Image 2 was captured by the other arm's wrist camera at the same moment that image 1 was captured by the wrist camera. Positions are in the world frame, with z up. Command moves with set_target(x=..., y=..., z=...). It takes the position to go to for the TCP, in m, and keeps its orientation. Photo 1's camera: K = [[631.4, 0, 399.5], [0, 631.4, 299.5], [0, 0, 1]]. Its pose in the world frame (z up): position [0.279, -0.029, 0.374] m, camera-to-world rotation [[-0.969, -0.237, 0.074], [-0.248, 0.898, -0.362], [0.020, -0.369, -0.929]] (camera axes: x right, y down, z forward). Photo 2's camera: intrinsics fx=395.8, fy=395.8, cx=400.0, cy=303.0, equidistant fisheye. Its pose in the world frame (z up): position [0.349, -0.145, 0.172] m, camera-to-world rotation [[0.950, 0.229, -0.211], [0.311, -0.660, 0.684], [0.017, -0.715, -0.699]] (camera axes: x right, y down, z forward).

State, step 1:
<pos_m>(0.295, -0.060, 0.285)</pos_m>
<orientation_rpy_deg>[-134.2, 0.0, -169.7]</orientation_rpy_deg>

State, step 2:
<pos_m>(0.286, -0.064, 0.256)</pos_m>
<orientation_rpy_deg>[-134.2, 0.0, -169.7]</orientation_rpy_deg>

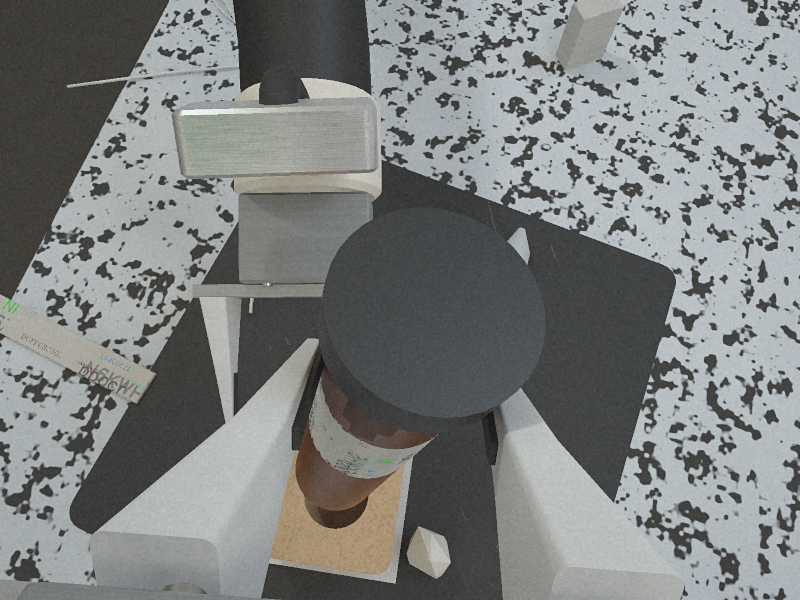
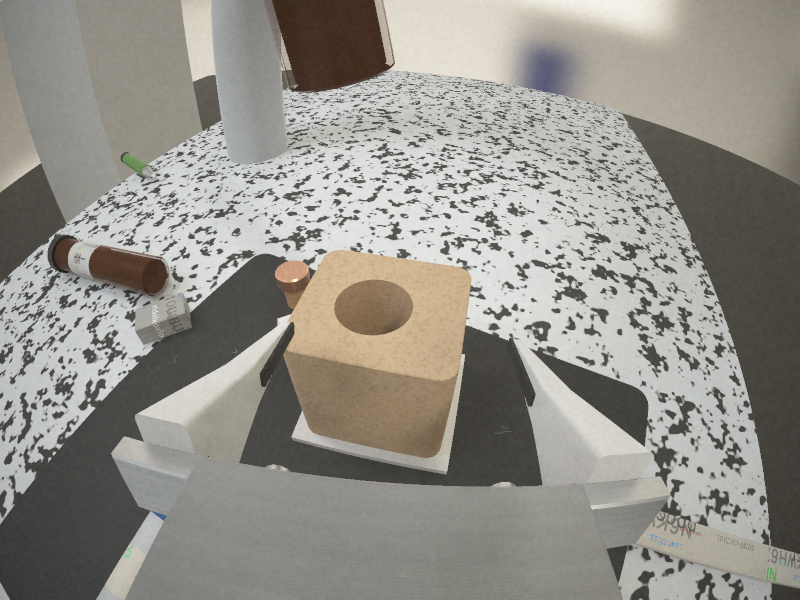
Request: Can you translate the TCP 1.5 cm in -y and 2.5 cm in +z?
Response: set_target(x=0.286, y=-0.079, z=0.281)

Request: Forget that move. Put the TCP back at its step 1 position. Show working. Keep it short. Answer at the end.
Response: Now at (0.286, -0.064, 0.256)
Move by (0.009, 0.004, 0.029)
x: 0.286 + 0.009 = 0.295
y: -0.064 + 0.004 = -0.060
z: 0.256 + 0.029 = 0.285
=> set_target(x=0.295, y=-0.060, z=0.285)

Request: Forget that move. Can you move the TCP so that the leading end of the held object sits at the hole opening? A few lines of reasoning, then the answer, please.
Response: Now at (0.286, -0.064, 0.256)
Move by (0.005, 0.003, -0.084)
x: 0.286 + 0.005 = 0.291
y: -0.064 + 0.003 = -0.061
z: 0.256 - 0.084 = 0.172
=> set_target(x=0.291, y=-0.061, z=0.172)

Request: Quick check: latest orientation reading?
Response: [-134.2, 0.0, -169.7]
